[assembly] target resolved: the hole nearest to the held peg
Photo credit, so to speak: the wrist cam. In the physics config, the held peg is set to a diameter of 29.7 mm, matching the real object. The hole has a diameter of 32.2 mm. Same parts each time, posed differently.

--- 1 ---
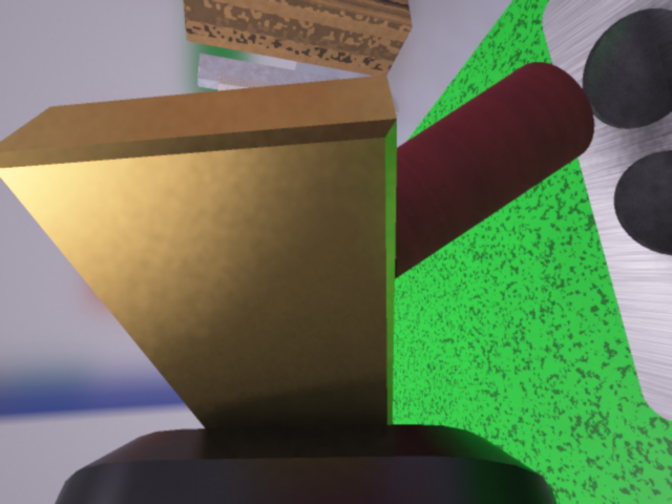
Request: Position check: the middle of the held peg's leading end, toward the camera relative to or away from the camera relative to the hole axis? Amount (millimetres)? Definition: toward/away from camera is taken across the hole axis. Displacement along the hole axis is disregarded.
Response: away, 2.3 mm
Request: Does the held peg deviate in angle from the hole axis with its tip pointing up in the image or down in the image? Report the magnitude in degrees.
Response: up, 19 degrees
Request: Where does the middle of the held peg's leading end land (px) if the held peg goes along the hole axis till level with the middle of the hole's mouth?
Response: x=625, y=94
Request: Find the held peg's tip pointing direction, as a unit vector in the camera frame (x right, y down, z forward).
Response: [0.83, -0.55, 0.04]

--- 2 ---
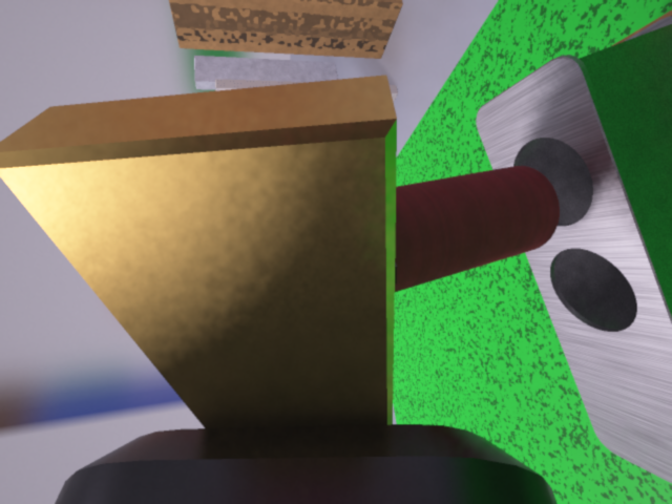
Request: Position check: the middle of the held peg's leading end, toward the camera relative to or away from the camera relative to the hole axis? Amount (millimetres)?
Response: away, 3.4 mm
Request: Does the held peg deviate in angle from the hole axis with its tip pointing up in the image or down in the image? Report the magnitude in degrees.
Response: down, 9 degrees
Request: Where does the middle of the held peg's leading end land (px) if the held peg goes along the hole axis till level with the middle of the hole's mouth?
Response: x=546, y=196
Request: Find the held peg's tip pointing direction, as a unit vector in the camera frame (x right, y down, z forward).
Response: [0.89, -0.21, 0.39]

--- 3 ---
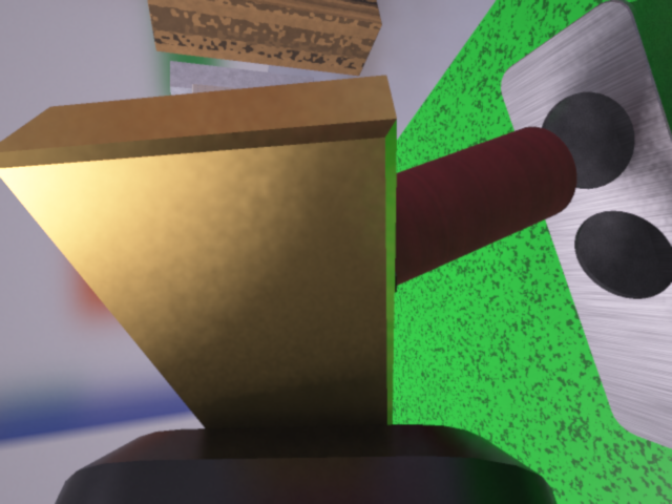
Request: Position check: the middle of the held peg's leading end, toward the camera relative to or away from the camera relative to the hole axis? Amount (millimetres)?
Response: away, 1.7 mm
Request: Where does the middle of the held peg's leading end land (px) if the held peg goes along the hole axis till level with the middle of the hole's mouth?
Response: x=581, y=154
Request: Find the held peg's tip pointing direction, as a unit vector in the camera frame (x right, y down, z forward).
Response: [0.90, -0.36, 0.26]

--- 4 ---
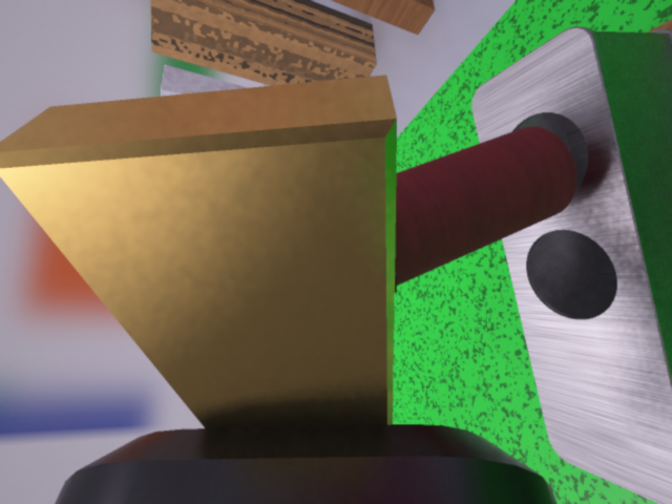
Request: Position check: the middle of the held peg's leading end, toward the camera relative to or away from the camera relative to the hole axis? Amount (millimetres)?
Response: toward, 5.9 mm
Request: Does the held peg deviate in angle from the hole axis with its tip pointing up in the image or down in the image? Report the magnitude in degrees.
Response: up, 9 degrees
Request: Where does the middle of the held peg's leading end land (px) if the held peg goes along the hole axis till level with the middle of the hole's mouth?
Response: x=557, y=168
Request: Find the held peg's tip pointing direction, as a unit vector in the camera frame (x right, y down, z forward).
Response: [0.90, -0.36, 0.26]

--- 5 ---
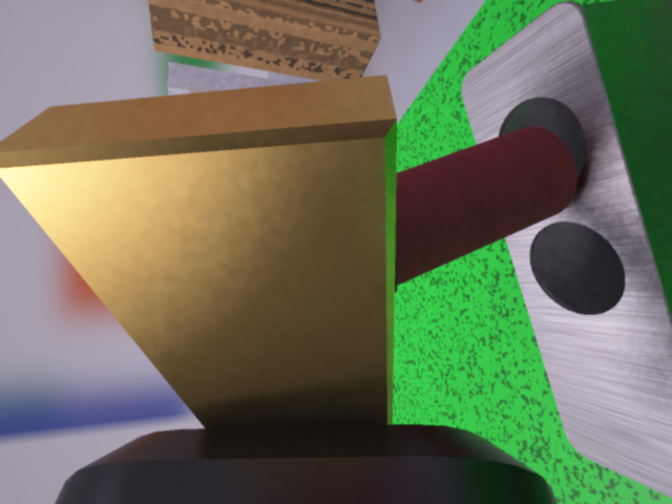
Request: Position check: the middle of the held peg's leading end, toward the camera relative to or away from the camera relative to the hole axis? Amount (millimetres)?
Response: 0.0 mm
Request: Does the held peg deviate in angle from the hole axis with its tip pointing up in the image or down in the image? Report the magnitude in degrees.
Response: up, 3 degrees
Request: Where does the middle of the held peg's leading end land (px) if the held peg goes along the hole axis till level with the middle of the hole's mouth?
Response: x=542, y=170
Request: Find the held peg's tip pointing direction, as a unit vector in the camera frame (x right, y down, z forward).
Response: [0.90, -0.36, 0.26]

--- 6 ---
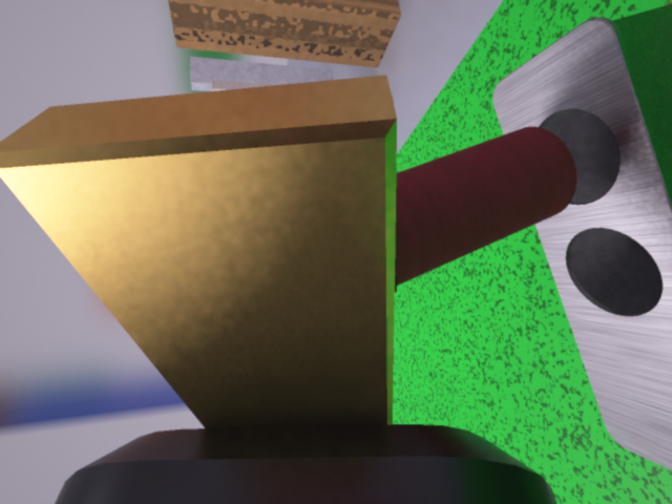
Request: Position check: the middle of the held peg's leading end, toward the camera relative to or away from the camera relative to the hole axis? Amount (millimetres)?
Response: 0.0 mm
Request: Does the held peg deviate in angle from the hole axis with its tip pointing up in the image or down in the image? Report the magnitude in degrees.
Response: 0 degrees
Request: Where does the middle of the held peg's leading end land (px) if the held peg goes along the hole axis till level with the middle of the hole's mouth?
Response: x=570, y=158
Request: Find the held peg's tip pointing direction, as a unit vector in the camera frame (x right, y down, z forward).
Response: [0.90, -0.36, 0.26]

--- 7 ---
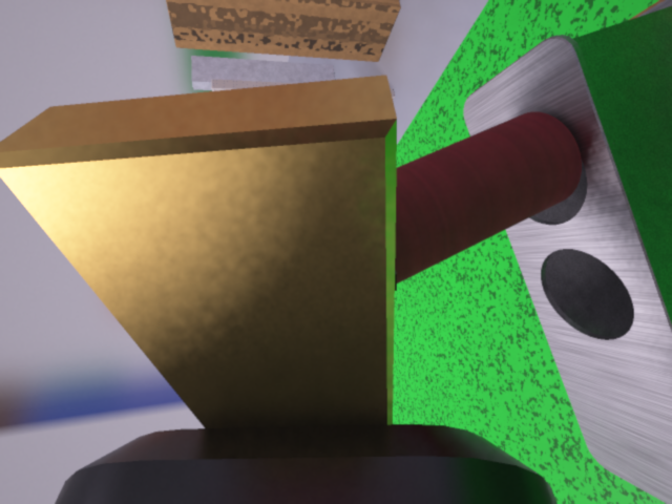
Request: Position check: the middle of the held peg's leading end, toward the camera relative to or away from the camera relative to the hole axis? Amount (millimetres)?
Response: toward, 2.9 mm
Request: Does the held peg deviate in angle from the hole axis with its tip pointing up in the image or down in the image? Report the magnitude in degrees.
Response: up, 2 degrees
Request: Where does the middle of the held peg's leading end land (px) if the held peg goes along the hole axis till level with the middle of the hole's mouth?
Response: x=539, y=159
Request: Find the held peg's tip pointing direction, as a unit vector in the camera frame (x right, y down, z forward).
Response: [0.89, -0.41, 0.21]
